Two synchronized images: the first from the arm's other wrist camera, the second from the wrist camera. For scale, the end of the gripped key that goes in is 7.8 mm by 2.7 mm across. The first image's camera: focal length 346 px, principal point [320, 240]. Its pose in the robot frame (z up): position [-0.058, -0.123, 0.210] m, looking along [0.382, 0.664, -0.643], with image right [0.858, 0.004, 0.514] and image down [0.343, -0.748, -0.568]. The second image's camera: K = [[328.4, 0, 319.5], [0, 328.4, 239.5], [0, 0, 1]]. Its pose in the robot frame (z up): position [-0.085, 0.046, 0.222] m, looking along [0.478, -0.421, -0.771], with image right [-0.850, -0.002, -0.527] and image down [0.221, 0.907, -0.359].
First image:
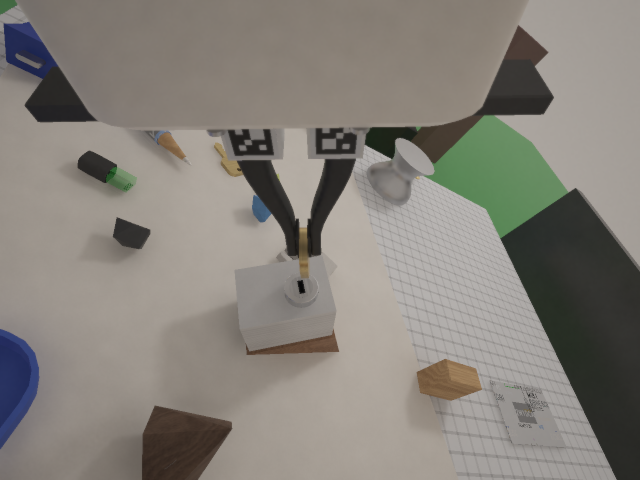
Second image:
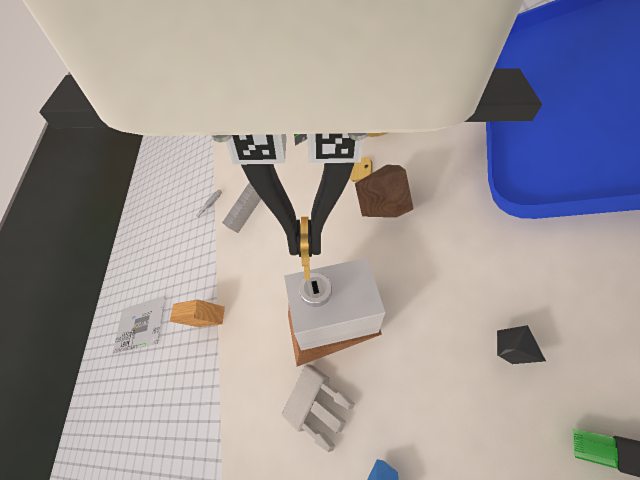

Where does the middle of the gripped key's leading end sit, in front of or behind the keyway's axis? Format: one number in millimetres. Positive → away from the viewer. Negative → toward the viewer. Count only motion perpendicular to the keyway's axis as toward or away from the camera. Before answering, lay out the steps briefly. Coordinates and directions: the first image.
The first image: leading end at [307, 270], keyway at [301, 286]
The second image: leading end at [307, 278], keyway at [315, 287]
Let g be the gap along the axis, d the offset away from the first image's camera, and s the offset to the right in the first image
s ≈ 3.3 mm
In the first image it looks 8.5 mm out along the axis: 0.45 g + 0.89 d - 0.02 s = 8.5
In the second image it looks 5.5 mm out along the axis: 0.41 g - 0.91 d + 0.11 s = 5.5
Solving: g = 16.0 mm, d = 1.6 mm
So: 1.6
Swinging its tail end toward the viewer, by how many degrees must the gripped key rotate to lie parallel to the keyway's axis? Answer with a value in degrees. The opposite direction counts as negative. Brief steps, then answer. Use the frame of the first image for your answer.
Leading end at [307, 270]
30 mm back along its center line: [304, 252]
If it were straight, that would be at [307, 239]
The difference has a component of 12.3 px toward the viewer
At about 1.79 px/mm, that's 12.3 / 1.79 = 6.9 mm
Its tail end leans asin(6.9 / 30) = 13° that way, so its leading end points away from the viewer
So: -13
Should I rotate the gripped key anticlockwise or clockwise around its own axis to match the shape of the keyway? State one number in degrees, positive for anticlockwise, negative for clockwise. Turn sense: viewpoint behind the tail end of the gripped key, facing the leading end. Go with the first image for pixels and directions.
11
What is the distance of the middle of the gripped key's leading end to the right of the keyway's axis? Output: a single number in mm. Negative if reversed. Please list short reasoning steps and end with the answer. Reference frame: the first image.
Leading end at [307, 270], keyway at [301, 286]
Gap along the axis ≈ 16.0 mm
Pushed straight in, it lands at [306, 284]
Its miss has a component of 5.6 px to the right
Scale that way ≈ 1.73 px/mm
Offset = 5.6 / 1.73 = 3.2 mm
So: 3.2
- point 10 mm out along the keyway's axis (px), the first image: [301, 278]
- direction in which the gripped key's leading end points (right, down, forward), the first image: [0.00, 0.36, 0.93]
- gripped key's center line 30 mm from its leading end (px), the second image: [305, 240]
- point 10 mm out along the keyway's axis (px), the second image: [314, 280]
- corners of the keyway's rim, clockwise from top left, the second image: [311, 281], [316, 280], [319, 293], [313, 294]
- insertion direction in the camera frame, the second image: [0.05, 0.53, 0.85]
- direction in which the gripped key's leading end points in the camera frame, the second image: [0.01, 0.71, 0.70]
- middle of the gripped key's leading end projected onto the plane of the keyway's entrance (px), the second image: [309, 289]
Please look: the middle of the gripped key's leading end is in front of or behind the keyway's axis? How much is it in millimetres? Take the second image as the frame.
in front, 1.1 mm
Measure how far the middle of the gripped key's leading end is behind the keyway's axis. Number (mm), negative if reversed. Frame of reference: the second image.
-1.1
